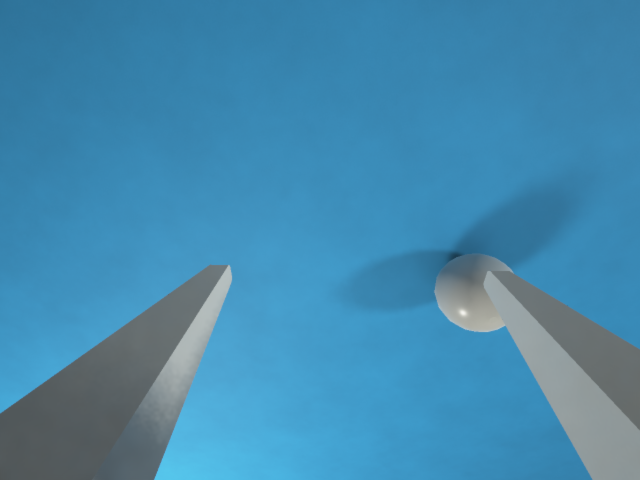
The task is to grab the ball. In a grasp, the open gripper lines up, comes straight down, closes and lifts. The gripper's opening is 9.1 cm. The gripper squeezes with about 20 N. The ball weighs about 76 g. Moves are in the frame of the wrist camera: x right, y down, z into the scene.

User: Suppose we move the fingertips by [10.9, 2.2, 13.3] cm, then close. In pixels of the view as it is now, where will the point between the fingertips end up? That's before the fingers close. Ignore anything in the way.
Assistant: [472, 283]

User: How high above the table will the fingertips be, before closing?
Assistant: 3.2 cm

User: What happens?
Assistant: It's held firmly, and lifts cleanly.
